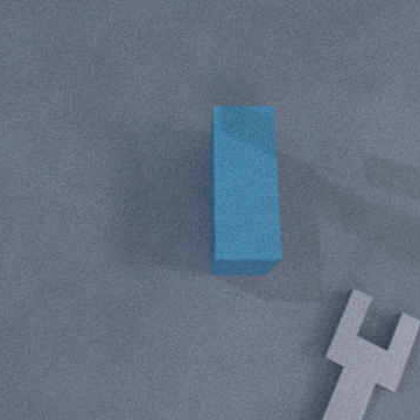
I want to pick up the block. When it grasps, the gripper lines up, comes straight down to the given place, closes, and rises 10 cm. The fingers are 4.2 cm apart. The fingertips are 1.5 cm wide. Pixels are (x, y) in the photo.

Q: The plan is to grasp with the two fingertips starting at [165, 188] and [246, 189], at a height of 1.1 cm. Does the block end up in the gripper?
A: No.
